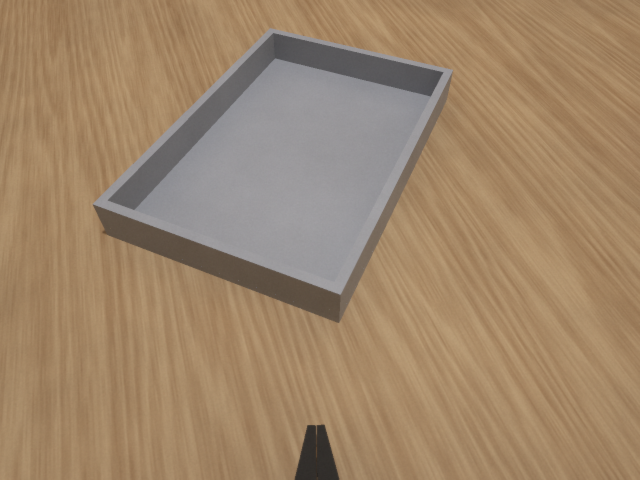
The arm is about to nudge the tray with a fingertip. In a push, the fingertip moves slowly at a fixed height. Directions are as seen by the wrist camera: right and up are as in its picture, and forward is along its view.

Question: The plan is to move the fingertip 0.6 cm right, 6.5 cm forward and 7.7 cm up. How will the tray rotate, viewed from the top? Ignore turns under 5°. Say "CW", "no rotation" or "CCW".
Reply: CCW
